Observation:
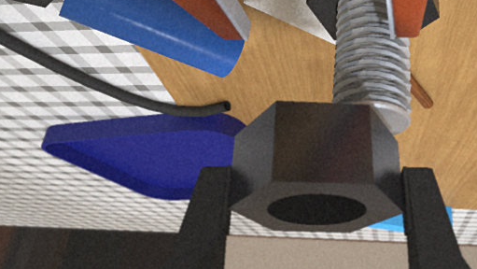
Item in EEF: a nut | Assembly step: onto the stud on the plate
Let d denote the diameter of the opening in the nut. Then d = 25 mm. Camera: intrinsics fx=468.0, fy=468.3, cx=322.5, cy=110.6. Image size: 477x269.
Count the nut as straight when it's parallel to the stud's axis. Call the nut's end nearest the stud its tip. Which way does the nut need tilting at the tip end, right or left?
Right

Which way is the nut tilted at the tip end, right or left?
Left

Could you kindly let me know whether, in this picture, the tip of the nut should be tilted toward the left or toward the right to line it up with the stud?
The tip should be tilted toward the right.

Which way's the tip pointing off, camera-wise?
Away from the camera.

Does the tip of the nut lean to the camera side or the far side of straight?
It leans to the far side, by 4°.

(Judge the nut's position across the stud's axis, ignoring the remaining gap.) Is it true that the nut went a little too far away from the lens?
No

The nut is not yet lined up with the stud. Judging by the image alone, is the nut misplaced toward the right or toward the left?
Toward the left

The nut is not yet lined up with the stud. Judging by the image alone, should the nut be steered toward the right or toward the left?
Toward the right

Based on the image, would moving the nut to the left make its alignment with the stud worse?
Yes
